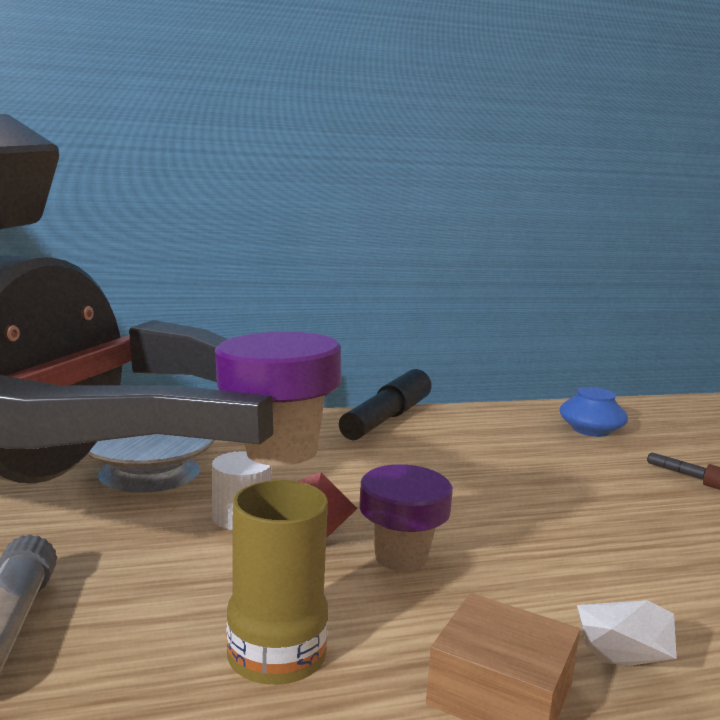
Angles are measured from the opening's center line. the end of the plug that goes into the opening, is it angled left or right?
right
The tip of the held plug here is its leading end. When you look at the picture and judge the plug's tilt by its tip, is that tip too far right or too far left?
The tip is too far right.
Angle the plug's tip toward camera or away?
away
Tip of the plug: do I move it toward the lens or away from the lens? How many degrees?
Away from the lens, 2°
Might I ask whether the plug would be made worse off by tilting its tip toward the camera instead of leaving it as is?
Yes
